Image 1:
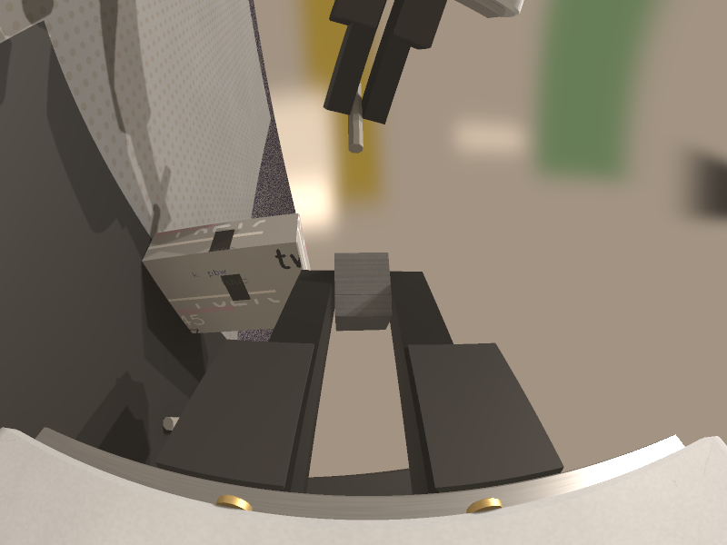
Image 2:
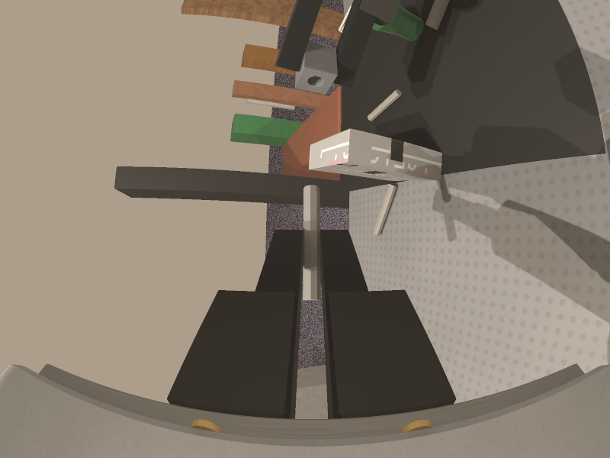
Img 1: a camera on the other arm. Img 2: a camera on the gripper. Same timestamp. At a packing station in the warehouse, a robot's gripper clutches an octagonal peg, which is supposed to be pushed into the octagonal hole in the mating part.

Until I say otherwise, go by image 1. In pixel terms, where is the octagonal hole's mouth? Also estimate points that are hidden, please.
[360, 264]
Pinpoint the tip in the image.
[355, 148]
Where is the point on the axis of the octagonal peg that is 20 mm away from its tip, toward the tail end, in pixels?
[355, 121]
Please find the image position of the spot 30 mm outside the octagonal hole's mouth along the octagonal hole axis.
[357, 202]
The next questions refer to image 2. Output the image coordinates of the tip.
[311, 187]
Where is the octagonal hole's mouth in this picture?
[315, 81]
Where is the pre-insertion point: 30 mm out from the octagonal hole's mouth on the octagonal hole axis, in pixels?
[315, 122]
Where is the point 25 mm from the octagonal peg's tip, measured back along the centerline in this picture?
[311, 237]
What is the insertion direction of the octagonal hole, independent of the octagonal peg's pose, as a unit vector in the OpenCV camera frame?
[0.02, -0.98, 0.19]
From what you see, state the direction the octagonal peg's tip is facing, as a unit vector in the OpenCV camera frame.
[0.00, -0.96, 0.27]
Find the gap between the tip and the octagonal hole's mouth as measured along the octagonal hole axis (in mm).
66.6
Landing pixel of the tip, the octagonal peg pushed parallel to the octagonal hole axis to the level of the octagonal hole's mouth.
[313, 84]
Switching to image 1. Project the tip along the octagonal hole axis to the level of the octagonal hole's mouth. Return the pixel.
[360, 267]
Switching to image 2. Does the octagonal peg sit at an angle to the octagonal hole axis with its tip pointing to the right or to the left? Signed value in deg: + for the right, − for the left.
-1
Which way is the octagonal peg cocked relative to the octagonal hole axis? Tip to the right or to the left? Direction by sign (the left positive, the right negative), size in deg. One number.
1
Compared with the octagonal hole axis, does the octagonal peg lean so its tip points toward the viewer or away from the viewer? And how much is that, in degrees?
5° away
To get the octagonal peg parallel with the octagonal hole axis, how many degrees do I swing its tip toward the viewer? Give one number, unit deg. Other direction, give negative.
5
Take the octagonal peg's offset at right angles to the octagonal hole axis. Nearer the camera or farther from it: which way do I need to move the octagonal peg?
Nearer the camera.
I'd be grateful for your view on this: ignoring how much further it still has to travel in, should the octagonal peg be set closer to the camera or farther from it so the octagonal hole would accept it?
closer
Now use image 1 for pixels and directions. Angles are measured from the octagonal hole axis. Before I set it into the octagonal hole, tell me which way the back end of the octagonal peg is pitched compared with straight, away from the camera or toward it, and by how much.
Toward the camera by 5°
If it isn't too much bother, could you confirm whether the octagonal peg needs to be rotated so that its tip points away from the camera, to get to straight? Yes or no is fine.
No
